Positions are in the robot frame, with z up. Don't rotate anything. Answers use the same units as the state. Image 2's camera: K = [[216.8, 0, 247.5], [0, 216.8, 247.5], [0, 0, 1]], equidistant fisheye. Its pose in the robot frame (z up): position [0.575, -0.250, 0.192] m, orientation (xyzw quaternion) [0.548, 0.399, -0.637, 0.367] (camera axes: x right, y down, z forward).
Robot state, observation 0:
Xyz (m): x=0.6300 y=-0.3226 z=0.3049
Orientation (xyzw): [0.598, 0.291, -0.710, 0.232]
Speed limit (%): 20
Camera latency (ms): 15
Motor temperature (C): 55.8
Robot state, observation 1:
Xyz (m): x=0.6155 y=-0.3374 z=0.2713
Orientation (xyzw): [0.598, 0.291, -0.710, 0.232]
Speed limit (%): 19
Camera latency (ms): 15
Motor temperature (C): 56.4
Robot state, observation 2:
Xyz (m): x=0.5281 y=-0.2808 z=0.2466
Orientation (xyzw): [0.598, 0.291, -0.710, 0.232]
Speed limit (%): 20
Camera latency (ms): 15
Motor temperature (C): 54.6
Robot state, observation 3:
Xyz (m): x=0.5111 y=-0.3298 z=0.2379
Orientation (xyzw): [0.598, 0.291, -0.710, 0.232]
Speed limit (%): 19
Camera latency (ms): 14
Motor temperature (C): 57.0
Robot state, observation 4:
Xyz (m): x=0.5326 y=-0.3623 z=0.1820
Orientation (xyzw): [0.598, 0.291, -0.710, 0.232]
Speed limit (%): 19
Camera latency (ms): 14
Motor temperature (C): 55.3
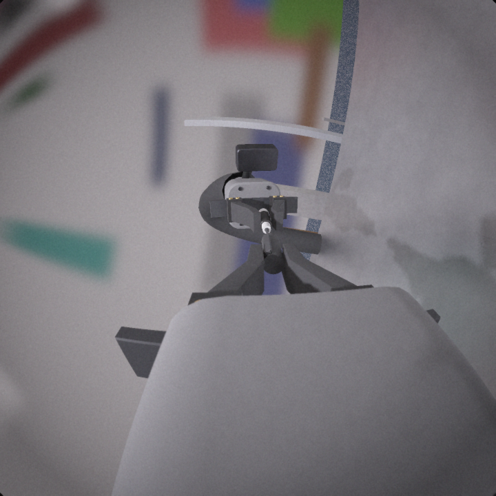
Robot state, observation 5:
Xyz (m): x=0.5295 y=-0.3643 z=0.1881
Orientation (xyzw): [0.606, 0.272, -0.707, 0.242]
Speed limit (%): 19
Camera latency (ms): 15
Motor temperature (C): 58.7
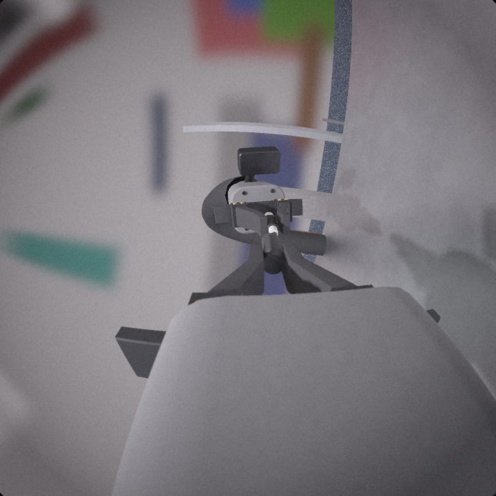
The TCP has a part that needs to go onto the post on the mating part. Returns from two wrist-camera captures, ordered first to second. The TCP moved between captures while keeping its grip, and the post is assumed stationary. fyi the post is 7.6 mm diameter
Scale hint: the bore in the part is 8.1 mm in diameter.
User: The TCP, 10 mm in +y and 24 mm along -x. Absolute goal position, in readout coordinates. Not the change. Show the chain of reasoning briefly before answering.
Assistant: Now at x=0.5295 y=-0.3643 z=0.1881
Move by x=-0.0240 y=0.0100 z=0.0000
x: 0.5295 - 0.0240 = 0.5055
y: -0.3643 + 0.0100 = -0.3543
z: 0.1881 + 0.0000 = 0.1881
So: x=0.5055 y=-0.3543 z=0.1881
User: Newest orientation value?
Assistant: [0.606, 0.272, -0.707, 0.242]
